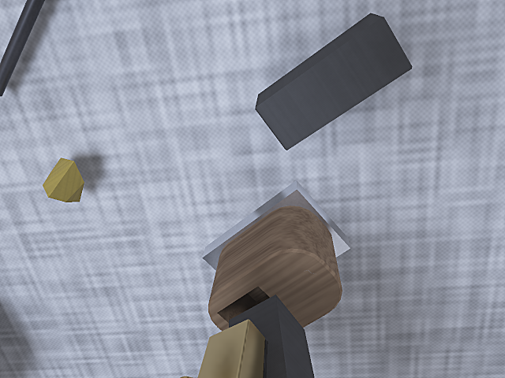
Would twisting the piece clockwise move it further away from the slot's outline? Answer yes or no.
Yes

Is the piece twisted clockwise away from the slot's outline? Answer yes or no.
Yes

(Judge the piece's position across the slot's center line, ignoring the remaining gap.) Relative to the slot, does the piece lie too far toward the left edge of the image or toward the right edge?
It lies too far toward the right edge.

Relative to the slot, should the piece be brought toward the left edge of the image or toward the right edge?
It should be brought toward the left edge.

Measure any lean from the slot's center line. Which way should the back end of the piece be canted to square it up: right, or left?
It should be canted left.

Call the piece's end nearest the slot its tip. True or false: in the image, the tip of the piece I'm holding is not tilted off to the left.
False

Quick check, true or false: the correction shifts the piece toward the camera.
False

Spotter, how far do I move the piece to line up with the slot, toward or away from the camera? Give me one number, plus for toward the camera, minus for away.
-4.2 mm

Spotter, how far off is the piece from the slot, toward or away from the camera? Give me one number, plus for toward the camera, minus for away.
+4.2 mm
